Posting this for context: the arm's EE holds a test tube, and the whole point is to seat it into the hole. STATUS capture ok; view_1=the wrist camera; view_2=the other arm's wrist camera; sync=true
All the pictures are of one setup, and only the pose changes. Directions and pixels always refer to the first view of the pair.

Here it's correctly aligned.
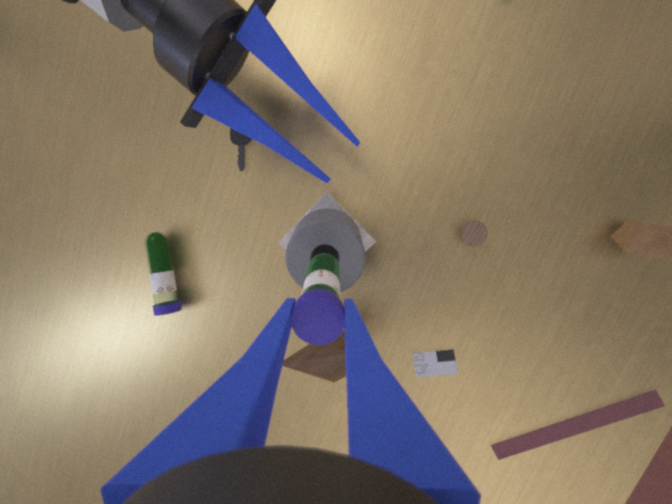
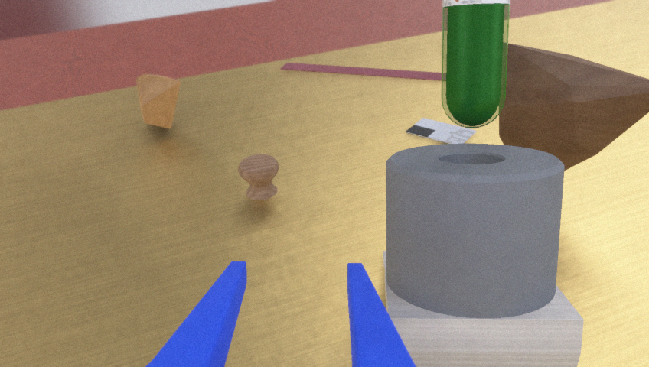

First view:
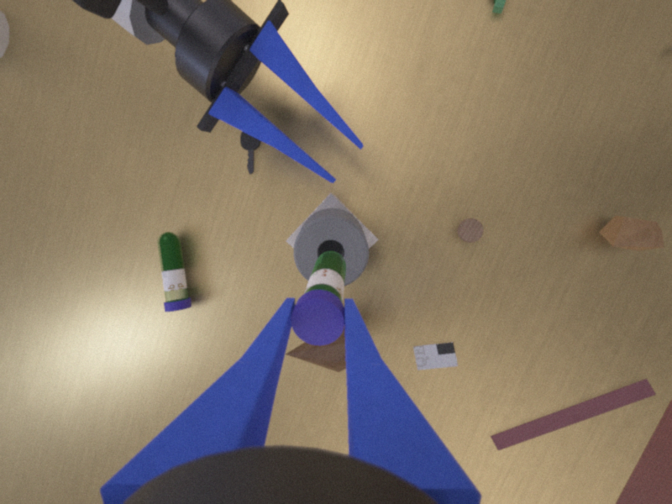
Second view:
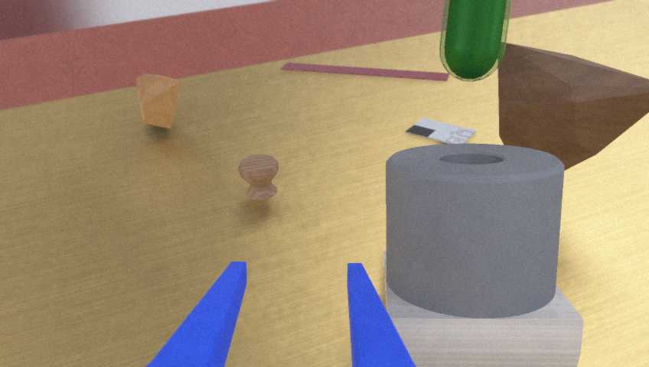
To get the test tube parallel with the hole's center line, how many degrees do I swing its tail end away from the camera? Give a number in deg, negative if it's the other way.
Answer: -4
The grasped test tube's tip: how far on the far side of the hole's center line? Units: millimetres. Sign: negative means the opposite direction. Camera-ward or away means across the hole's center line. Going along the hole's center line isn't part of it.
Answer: -2

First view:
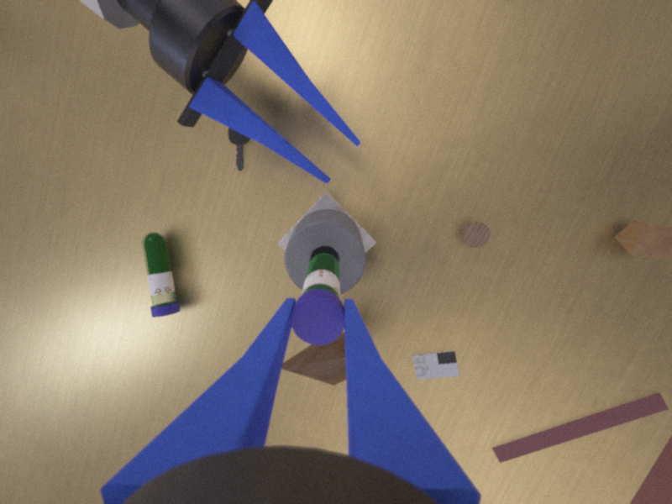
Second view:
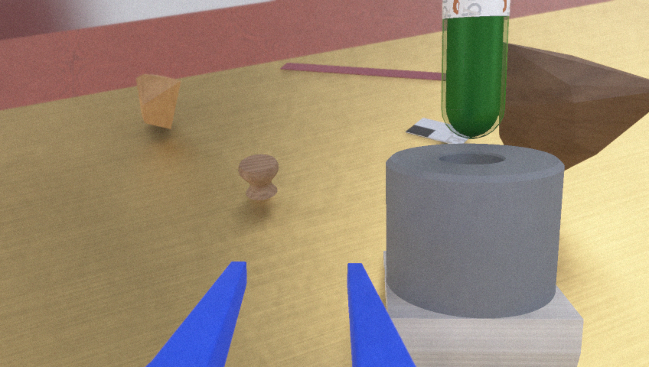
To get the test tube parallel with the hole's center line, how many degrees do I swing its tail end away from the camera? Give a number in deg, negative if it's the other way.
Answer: 0
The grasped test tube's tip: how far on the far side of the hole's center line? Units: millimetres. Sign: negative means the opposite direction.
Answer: 0

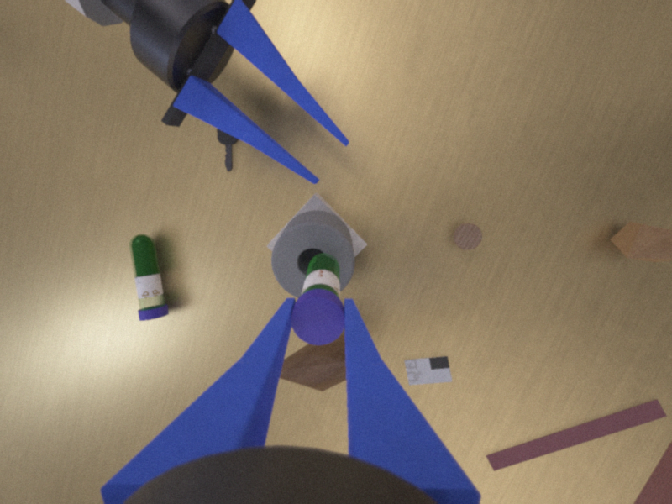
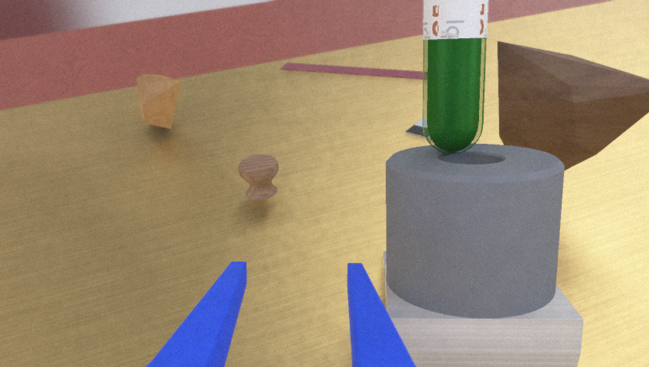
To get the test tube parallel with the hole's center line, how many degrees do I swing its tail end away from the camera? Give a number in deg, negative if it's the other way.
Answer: 0

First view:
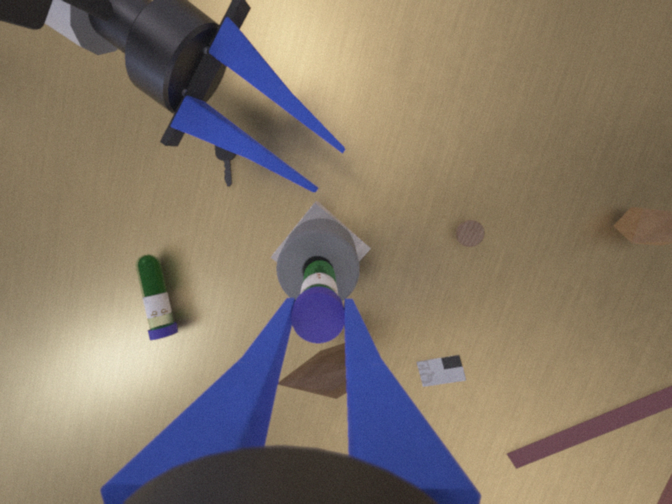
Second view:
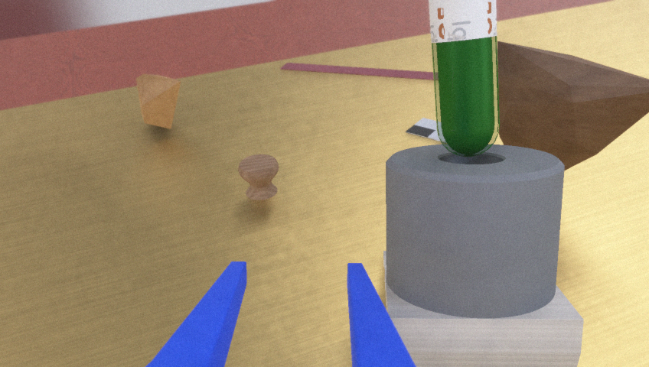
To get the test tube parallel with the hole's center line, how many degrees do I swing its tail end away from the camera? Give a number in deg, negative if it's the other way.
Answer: 4
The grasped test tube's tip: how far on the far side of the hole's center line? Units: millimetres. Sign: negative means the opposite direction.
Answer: 1

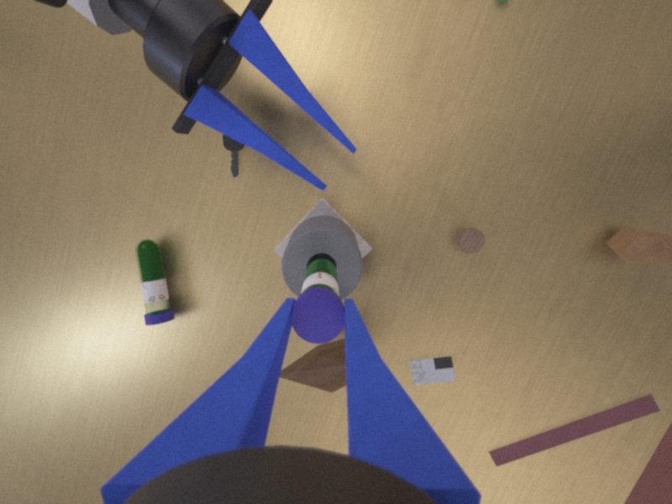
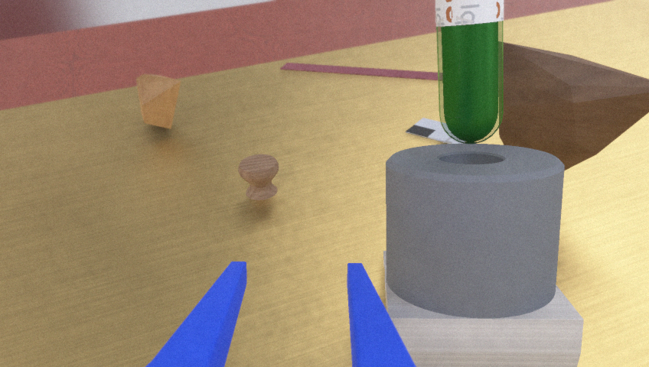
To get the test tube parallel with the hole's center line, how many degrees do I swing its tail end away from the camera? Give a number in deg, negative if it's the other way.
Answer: 4
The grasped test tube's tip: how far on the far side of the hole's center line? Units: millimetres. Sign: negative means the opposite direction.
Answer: 0
